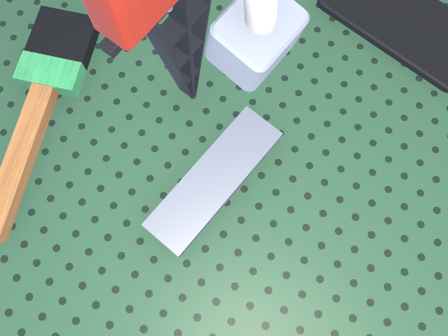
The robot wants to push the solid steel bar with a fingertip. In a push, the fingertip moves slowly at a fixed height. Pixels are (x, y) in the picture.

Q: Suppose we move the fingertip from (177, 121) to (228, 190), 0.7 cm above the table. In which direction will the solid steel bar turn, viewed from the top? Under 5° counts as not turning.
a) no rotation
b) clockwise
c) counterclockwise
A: b
